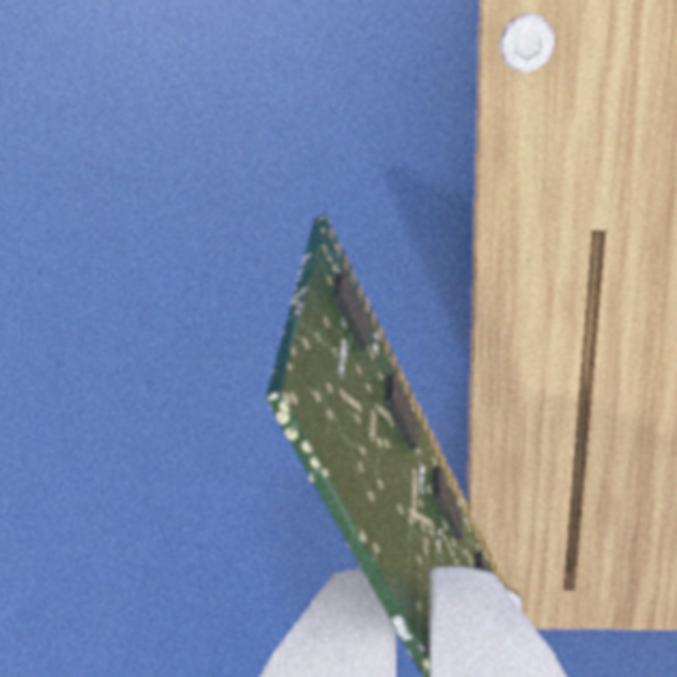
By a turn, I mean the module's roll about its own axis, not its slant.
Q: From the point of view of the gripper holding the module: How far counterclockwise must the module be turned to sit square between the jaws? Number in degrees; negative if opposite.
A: -24
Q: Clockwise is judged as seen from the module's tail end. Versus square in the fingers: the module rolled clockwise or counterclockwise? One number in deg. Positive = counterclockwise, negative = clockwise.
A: +24
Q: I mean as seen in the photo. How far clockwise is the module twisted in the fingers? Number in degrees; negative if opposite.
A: -24
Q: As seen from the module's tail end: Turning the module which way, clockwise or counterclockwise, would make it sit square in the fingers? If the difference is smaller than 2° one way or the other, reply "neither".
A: Clockwise
